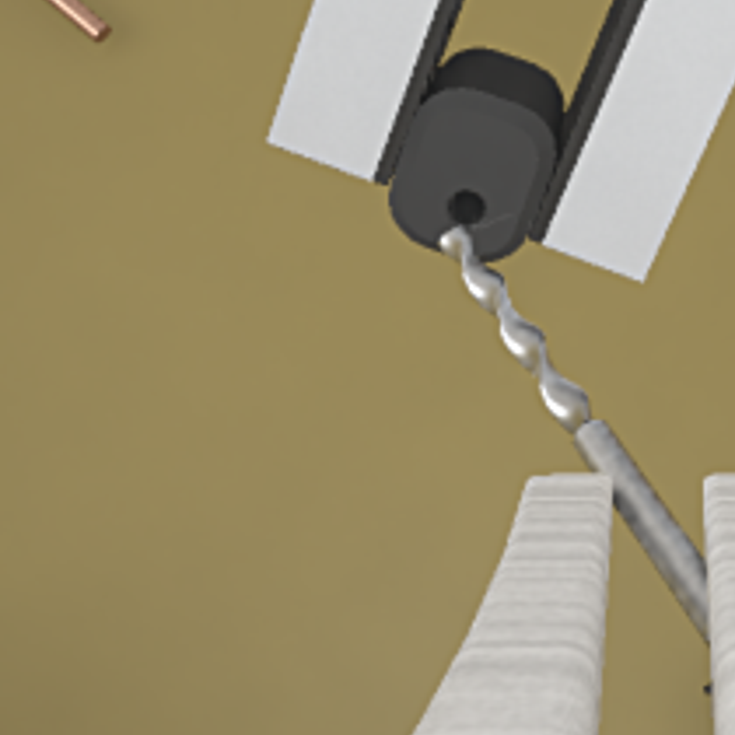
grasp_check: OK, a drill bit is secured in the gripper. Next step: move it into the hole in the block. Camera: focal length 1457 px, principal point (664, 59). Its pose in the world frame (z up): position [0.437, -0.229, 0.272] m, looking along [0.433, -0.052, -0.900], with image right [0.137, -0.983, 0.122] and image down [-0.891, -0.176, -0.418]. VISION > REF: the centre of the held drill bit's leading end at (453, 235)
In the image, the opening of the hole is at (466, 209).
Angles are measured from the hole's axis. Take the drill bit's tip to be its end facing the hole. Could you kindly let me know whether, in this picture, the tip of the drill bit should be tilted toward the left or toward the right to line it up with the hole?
The tip should be tilted toward the right.
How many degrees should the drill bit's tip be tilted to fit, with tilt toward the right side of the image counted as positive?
33.1°
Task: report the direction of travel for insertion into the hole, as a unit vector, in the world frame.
[0.67, 0.00, -0.74]
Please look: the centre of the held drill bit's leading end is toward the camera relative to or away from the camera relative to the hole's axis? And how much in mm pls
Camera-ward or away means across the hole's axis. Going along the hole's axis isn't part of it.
toward, 1.2 mm
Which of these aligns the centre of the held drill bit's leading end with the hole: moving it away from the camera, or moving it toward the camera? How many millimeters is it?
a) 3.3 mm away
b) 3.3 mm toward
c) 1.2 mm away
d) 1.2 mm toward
c
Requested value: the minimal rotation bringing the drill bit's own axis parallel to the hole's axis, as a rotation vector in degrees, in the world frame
[-24, 9, -22]
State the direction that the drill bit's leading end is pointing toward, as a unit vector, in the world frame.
[0.67, 0.53, -0.52]
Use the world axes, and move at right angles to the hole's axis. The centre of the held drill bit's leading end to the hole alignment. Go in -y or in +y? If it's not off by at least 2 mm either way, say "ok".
ok
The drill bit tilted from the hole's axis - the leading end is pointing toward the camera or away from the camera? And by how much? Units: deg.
toward, 4.1°
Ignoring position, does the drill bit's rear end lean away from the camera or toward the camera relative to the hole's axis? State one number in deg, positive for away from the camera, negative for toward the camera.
4.1
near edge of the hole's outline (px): (472, 193)
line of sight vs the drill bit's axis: 42.9°
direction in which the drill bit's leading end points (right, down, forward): [-0.49, -0.47, 0.73]
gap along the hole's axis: 9.9 mm
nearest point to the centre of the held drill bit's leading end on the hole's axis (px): (453, 247)
